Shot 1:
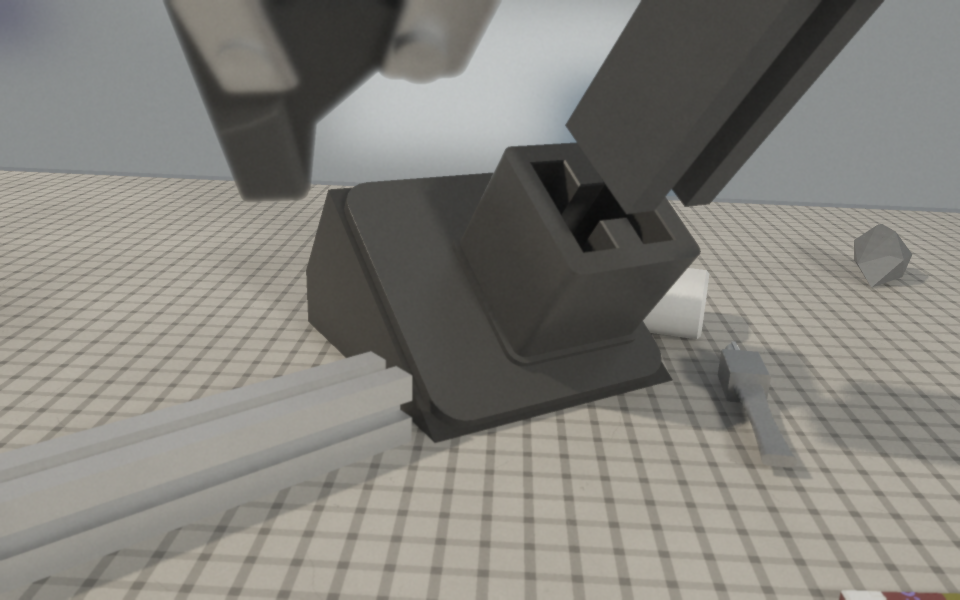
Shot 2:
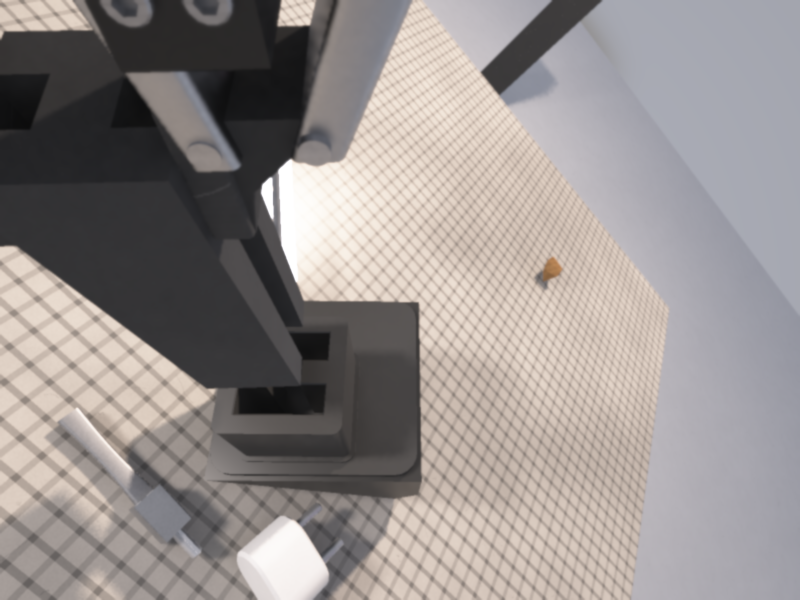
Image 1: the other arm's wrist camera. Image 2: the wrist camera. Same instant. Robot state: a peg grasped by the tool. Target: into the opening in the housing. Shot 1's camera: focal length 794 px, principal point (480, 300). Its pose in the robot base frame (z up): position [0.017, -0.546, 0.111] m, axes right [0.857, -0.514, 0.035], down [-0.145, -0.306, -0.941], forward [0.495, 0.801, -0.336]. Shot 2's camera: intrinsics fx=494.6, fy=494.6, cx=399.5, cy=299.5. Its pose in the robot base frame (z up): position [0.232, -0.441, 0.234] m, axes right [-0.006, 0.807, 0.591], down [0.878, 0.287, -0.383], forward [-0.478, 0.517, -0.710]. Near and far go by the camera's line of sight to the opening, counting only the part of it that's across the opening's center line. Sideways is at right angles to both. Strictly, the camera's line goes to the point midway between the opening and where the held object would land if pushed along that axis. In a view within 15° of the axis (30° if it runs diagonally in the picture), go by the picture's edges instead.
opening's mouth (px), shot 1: (603, 201)
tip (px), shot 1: (638, 165)
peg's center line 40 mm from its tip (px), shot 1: (728, 40)
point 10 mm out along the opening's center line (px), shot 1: (619, 177)
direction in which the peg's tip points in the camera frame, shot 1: [-0.38, 0.60, 0.70]
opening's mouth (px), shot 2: (283, 371)
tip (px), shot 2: (257, 343)
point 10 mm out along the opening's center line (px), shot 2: (277, 361)
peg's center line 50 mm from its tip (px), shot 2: (209, 277)
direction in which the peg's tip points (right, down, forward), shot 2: [-0.01, 0.42, 0.91]
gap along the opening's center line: 20.3 mm
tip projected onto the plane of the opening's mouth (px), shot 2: (270, 364)
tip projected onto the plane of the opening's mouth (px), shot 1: (604, 215)

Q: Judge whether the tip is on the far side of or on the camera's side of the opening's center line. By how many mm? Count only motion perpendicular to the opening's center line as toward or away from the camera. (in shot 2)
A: far side, 5.4 mm

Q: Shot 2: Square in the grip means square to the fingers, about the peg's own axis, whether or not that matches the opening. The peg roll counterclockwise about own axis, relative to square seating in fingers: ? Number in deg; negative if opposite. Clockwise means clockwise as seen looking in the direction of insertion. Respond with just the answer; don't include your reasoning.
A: 0

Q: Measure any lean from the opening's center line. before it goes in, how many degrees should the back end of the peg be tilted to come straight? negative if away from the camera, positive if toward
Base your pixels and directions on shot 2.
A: -3°

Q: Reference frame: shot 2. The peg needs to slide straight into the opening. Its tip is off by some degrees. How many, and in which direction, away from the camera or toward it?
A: 3 degrees, away from the camera.

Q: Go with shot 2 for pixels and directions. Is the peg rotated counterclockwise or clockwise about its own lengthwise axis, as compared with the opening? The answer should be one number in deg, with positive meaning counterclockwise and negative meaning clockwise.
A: +3

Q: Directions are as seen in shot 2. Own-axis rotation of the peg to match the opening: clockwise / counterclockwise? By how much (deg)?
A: clockwise, 3 deg

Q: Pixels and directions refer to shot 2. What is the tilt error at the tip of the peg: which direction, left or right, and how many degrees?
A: Right, 2°

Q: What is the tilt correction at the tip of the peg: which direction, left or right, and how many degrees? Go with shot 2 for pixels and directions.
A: Left, 2°
